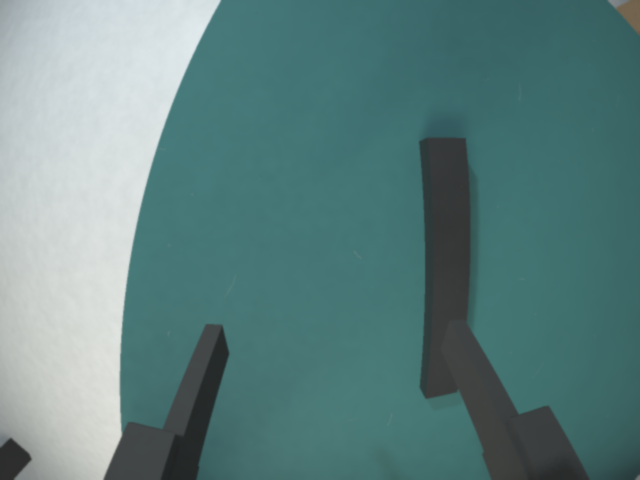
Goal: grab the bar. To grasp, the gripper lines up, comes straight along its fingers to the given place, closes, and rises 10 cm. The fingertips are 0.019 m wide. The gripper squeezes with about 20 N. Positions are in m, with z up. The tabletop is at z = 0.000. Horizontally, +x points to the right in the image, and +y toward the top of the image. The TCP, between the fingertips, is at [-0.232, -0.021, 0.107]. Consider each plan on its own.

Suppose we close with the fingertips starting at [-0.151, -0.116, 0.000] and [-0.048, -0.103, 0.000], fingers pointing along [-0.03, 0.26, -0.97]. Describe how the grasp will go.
A finger hits the table on the way in.

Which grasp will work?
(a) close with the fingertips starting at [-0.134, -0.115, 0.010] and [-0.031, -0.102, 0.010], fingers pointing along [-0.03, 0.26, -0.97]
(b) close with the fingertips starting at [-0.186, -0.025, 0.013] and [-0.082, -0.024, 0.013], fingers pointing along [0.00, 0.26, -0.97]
(b)

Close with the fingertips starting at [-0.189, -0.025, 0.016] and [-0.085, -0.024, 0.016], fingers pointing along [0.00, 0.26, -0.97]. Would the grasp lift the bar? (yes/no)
yes

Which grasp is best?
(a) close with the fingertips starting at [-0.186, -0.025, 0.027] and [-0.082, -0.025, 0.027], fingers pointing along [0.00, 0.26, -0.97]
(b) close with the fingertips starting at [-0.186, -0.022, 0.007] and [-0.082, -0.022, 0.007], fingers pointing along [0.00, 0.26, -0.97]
(b)

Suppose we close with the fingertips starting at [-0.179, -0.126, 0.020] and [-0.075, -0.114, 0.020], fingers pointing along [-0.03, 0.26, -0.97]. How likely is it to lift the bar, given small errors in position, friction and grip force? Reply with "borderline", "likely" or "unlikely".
borderline

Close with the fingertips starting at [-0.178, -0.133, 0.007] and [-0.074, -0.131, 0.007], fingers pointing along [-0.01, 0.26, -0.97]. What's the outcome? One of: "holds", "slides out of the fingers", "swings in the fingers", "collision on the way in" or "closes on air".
holds

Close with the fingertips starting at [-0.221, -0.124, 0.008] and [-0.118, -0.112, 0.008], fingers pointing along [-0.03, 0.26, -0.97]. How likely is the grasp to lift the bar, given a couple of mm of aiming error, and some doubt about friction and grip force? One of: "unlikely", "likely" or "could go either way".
unlikely

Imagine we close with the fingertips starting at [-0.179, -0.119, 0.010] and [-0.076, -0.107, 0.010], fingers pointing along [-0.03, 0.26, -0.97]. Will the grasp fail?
No.

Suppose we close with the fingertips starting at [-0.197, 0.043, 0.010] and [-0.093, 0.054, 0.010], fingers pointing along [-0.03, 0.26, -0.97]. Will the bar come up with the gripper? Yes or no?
Yes
